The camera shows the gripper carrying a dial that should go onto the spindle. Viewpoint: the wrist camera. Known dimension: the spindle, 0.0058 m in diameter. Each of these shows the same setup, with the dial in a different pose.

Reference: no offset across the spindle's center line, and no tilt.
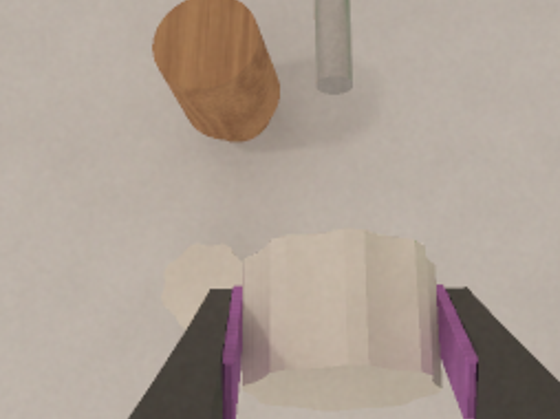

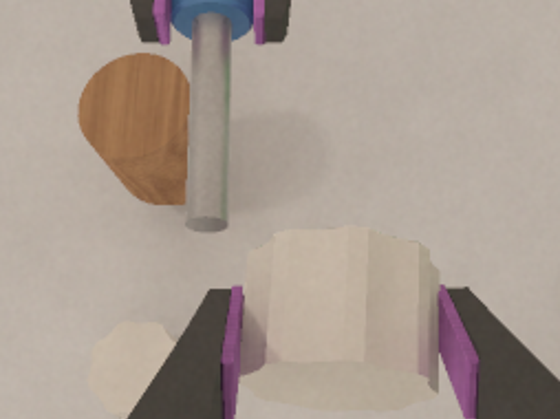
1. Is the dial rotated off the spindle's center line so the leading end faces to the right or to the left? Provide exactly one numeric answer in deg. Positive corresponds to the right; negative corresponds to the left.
4

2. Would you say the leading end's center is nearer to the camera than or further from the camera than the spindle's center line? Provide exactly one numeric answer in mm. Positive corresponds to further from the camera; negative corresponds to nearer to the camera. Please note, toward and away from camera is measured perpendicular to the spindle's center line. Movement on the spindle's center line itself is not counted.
12
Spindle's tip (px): [207, 224]
